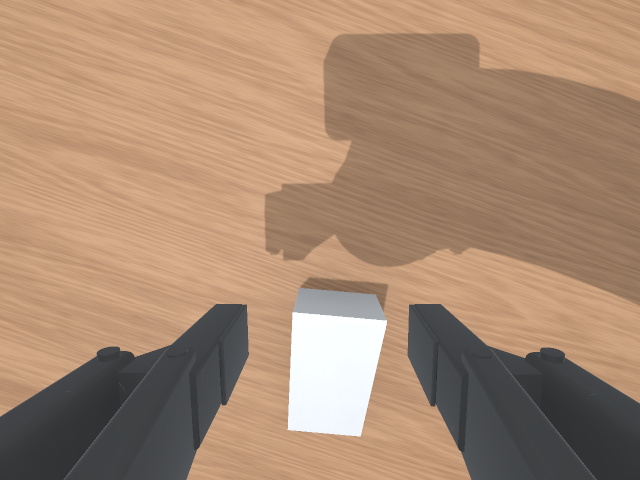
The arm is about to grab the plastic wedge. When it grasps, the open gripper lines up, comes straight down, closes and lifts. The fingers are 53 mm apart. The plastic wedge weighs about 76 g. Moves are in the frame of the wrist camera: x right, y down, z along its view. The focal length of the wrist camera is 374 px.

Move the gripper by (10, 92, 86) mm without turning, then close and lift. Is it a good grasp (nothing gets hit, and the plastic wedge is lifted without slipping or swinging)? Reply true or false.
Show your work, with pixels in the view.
Open fingertips: (294, 455) and (389, 456)
Their height above the table: 17 mm
Way in: clear.
Between the pads: nothing. They close 11 mm short of it.
Answer: false

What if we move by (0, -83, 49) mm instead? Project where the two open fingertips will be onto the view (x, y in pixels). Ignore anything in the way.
(268, 126) and (383, 125)

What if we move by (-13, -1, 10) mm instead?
(218, 321) and (366, 321)

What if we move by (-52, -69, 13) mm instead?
(112, 134) and (256, 133)

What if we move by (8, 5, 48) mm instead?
(286, 315) and (401, 316)
